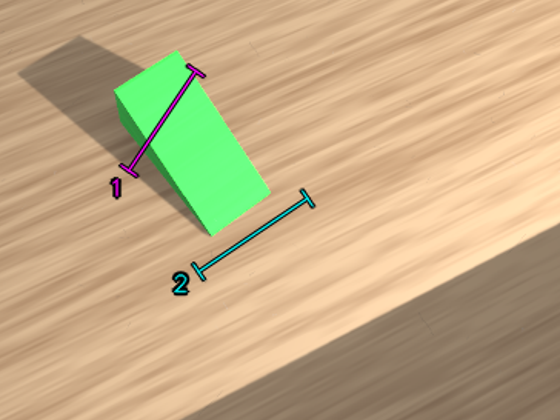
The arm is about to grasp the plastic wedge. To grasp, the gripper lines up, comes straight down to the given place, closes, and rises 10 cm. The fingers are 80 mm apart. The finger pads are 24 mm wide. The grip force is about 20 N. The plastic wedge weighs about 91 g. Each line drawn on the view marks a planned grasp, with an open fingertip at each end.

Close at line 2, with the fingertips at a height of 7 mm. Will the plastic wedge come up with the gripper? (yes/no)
no
